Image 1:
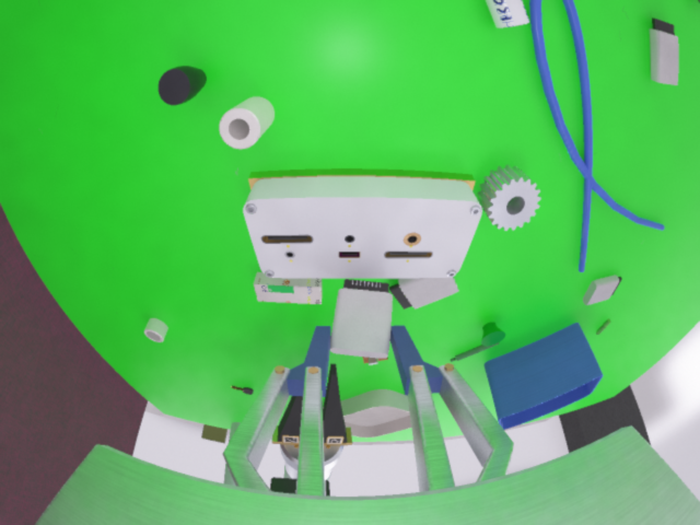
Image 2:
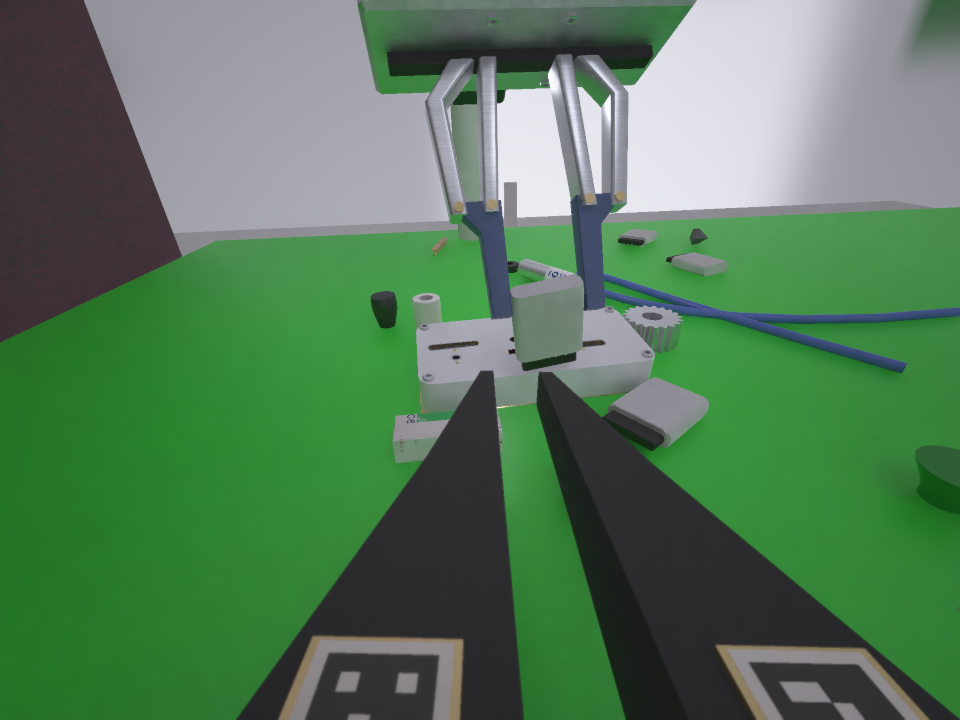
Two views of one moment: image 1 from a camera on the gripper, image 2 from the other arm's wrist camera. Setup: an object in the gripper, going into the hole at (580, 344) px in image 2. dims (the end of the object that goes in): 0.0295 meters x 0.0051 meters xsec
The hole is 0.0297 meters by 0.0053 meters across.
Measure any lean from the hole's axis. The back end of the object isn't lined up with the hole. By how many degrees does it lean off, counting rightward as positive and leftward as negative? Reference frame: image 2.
-4.4°

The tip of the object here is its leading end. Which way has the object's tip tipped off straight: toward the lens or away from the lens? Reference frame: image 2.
Away from the lens, by 8.6°.

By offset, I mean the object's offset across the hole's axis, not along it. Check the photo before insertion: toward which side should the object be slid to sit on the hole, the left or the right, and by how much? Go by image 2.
The right, 16 mm

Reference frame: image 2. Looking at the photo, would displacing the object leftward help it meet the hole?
No

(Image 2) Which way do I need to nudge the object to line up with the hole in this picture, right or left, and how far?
Right, 16 mm

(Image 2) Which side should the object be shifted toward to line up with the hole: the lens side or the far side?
the far side

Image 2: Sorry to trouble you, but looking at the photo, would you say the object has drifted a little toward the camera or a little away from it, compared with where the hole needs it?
toward

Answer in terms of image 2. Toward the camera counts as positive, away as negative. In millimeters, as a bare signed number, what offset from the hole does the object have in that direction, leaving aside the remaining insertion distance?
29
